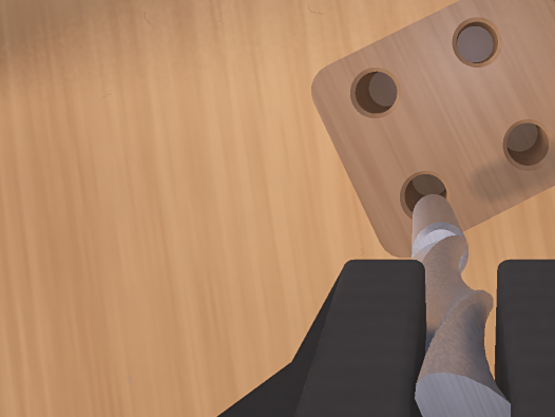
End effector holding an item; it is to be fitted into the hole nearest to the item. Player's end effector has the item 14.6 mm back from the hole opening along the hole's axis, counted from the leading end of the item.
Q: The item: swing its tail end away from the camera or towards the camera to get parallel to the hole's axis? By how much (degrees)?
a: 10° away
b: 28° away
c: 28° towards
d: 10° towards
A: a
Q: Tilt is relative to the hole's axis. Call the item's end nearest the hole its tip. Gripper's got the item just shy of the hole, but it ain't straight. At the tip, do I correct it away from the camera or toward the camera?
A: Toward
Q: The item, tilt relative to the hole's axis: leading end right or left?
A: left
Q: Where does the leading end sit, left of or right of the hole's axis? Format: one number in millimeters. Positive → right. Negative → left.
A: +3.3
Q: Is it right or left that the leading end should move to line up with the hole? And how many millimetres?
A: left, 3.3 mm
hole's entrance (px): (425, 197)
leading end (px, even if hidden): (432, 214)
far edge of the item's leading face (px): (429, 231)
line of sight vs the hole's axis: 18°
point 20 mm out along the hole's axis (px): (419, 220)
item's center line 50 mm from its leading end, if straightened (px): (413, 319)
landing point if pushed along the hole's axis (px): (435, 198)
